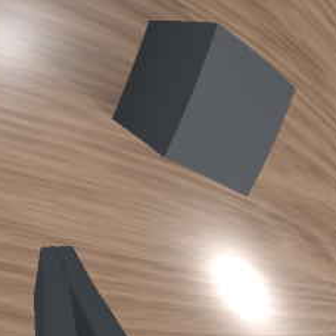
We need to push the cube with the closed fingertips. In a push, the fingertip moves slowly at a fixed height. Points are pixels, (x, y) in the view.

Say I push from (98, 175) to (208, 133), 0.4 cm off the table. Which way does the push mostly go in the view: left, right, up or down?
right

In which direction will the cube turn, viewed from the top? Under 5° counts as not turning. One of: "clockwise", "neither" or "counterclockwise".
counterclockwise
